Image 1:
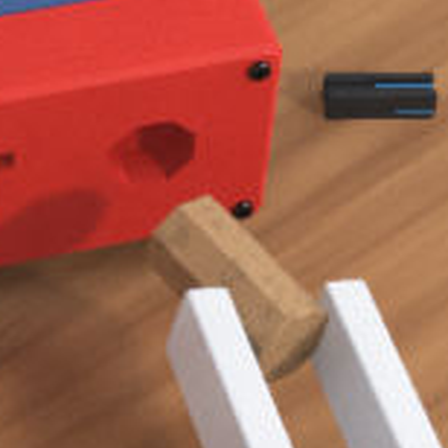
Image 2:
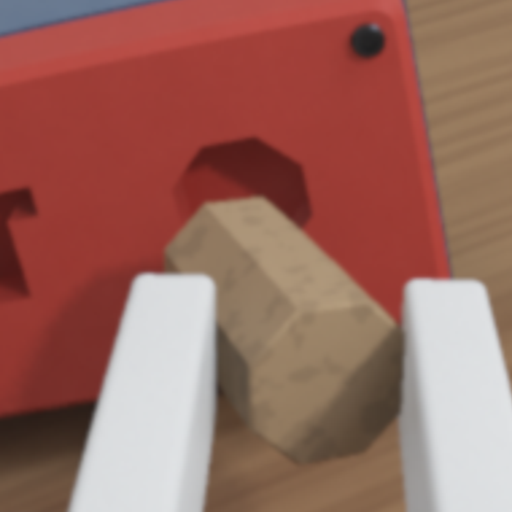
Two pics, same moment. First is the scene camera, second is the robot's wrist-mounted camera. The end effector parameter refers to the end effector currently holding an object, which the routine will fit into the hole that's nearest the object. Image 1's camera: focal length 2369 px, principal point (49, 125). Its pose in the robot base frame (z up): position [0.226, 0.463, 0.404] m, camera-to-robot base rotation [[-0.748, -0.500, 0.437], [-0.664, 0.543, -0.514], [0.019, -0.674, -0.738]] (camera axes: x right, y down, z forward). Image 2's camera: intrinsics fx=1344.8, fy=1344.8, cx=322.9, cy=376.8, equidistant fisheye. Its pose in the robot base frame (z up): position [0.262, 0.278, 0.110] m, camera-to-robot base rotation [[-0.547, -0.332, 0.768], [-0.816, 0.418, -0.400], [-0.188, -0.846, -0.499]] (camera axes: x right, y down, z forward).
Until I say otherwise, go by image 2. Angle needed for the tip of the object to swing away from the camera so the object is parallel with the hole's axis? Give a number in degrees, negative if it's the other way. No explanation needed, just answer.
-7
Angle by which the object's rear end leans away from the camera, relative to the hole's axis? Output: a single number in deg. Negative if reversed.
-7
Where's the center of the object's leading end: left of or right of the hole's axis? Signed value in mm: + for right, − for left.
0.0
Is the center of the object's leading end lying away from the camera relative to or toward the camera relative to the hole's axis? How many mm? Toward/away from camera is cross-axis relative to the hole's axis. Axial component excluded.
toward, 0.2 mm
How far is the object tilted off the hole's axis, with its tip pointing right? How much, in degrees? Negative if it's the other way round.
-20
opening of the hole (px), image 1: (151, 154)
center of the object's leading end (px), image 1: (181, 231)
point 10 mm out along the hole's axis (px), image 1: (165, 190)
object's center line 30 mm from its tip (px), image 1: (276, 330)
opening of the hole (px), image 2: (242, 202)
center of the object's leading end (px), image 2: (234, 267)
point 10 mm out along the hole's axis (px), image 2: (238, 231)
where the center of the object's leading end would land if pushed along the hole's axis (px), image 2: (242, 201)
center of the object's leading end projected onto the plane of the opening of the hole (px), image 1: (151, 154)
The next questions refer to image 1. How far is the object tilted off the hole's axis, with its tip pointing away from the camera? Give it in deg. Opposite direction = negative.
-6
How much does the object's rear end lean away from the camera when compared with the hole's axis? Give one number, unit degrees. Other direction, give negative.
6
